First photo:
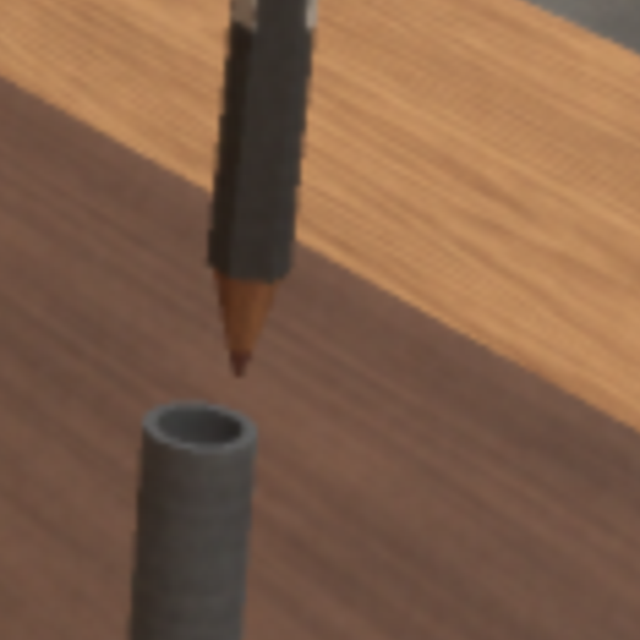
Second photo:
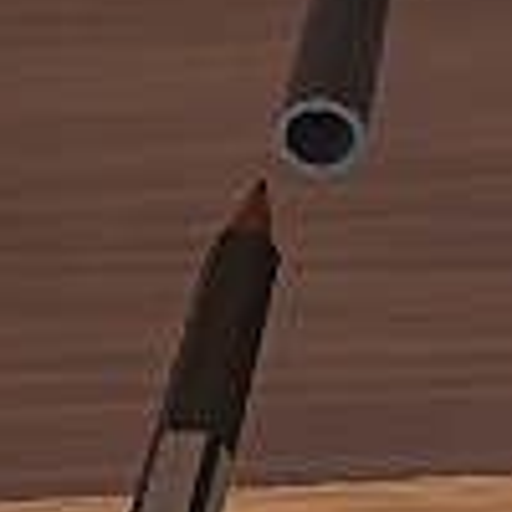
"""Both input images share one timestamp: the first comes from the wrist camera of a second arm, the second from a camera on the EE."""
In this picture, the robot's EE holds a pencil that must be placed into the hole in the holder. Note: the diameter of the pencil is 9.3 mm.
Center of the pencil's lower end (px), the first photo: (237, 375)
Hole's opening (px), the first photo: (199, 426)
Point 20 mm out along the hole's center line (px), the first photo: (211, 262)
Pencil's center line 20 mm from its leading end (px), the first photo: (254, 206)
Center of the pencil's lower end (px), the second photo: (262, 182)
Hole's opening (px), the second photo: (320, 137)
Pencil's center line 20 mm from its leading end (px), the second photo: (231, 299)
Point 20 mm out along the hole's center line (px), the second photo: (297, 240)
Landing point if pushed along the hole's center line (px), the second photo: (274, 138)
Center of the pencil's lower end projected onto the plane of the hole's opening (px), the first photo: (232, 449)

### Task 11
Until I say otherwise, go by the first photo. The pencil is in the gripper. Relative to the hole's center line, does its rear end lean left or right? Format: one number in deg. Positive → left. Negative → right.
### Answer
-1.3

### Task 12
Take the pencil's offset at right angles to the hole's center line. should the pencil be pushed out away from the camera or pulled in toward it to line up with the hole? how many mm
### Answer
pushed out away from the camera, 5.2 mm

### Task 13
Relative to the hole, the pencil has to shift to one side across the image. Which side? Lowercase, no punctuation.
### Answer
left

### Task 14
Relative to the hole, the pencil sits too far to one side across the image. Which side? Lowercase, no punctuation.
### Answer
right

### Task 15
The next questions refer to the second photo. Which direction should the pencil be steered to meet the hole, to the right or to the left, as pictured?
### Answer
It should be steered to the right.

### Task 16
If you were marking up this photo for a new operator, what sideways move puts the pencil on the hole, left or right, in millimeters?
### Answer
Right, 6.2 mm
